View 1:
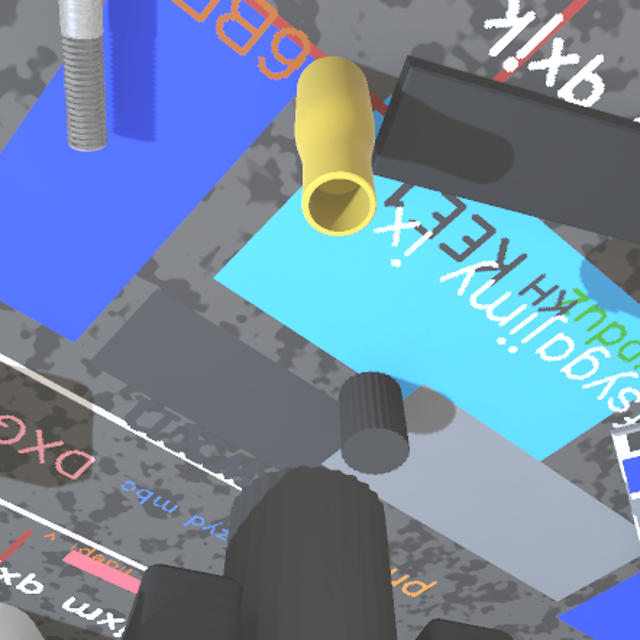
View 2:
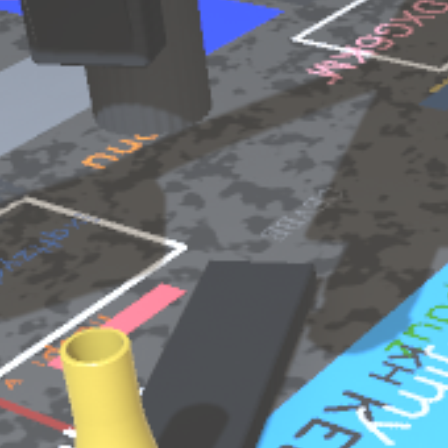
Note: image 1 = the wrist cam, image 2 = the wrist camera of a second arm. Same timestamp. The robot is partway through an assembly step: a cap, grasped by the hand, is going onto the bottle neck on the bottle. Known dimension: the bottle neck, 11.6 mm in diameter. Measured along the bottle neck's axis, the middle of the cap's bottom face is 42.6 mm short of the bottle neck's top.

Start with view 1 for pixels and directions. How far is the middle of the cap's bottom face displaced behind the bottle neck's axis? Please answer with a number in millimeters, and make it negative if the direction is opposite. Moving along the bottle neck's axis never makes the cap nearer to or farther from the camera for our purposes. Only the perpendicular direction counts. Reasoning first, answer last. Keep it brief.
View 1: leading end at (307, 517), bottle neck at (339, 205)
View 2: leading end at (153, 110), bottle neck at (94, 345)
Let g be the gap along the axis, d the offset away from view 1's camera, and s the offset to the right in view 1
s ≈ -5.0 mm
In view 1 it looks 35.0 mm out along the axis: 0.51 g + 0.86 d + 0.04 s = 35.0
In view 2 it looks 32.6 mm out along the axis: 0.85 g - 0.06 d + 0.52 s = 32.6
Solving: g = 42.5 mm, d = 15.7 mm
=> 15.7
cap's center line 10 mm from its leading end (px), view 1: (307, 606)
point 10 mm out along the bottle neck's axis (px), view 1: (341, 241)
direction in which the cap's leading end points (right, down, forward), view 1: [0.01, -0.51, 0.86]
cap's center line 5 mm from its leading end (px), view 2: (148, 79)
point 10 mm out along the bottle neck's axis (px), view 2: (84, 294)
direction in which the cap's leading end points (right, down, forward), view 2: [0.04, 0.82, 0.57]
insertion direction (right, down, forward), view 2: [0.04, 0.82, 0.57]
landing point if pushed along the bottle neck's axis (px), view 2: (191, 349)
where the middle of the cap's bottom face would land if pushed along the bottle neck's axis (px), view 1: (309, 288)
